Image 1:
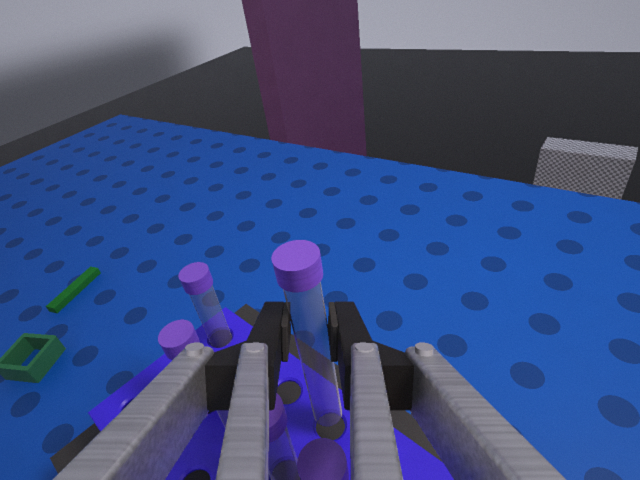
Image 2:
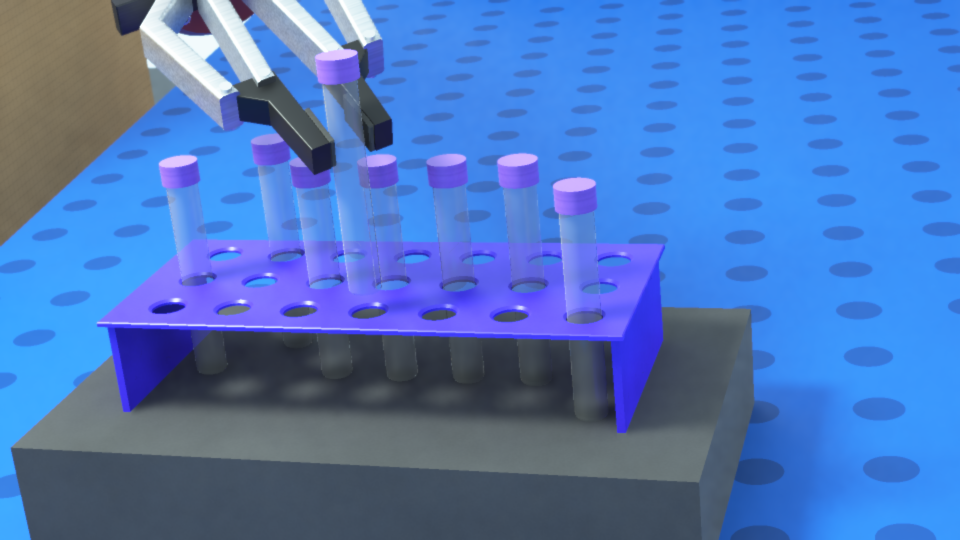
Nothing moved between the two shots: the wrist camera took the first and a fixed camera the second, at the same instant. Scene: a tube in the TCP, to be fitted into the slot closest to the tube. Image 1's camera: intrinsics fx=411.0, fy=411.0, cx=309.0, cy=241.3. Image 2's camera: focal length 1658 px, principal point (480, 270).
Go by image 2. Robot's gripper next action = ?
It's lined up and straight, so slide it straight in.
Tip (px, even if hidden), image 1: (328, 413)
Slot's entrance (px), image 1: (329, 424)
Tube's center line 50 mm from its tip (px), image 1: (312, 337)
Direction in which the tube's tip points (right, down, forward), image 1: [0.14, 0.79, 0.60]
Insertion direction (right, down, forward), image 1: [0.14, 0.79, 0.60]
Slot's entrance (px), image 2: (368, 310)
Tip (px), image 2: (365, 289)
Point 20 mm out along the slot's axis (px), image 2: (362, 259)
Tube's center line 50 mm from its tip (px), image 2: (349, 159)
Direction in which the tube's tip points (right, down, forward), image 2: [0.09, 0.93, 0.37]
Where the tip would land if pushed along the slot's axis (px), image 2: (368, 311)
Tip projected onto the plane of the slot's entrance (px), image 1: (330, 424)
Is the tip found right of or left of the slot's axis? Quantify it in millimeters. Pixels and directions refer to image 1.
Right, 0.2 mm
